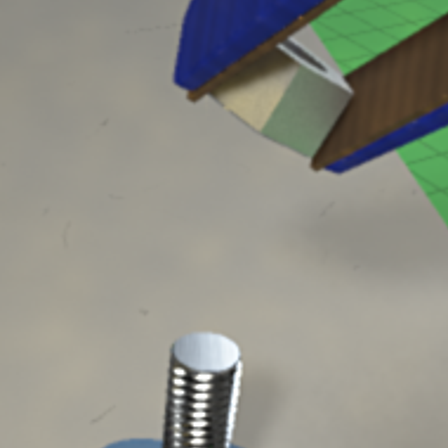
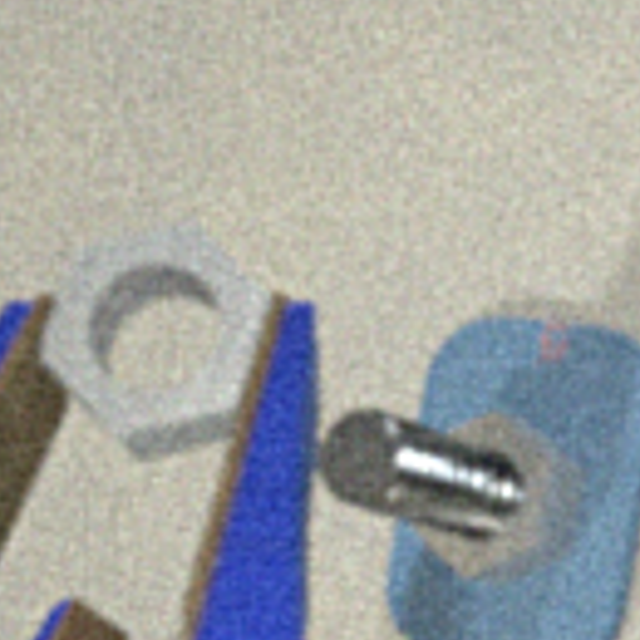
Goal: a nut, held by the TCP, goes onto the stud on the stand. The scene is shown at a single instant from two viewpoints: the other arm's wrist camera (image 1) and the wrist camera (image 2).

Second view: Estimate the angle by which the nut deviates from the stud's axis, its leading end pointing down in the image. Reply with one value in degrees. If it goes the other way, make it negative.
12
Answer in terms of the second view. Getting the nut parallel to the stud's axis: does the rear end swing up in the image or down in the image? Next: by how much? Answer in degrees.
12° down
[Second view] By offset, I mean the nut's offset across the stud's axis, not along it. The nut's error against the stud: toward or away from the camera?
Toward
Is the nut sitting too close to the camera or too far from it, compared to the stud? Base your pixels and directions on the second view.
Too close
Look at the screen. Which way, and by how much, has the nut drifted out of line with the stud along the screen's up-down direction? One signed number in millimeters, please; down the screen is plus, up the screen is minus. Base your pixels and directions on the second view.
-3.3 mm
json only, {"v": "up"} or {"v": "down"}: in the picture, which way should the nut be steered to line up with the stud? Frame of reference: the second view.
{"v": "down"}
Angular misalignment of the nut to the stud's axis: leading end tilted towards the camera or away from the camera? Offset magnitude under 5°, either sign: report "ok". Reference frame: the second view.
Away
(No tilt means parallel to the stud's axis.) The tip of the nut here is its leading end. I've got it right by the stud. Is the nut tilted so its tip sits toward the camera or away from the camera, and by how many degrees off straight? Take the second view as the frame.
Tip away from the camera, 26°
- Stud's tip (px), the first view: [206, 351]
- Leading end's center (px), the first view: [249, 113]
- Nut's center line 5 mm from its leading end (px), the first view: [273, 73]
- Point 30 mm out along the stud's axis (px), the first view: [231, 136]
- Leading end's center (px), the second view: [174, 358]
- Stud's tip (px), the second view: [357, 455]
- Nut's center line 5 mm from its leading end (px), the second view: [163, 339]
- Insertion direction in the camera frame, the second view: [0.48, 0.20, 0.86]
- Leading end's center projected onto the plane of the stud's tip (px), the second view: [382, 428]
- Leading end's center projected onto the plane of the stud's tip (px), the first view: [221, 339]
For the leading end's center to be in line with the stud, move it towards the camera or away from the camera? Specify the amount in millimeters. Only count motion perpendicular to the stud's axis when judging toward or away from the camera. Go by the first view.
3.2 mm towards
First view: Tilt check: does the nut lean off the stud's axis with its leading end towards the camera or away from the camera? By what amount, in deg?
13° towards
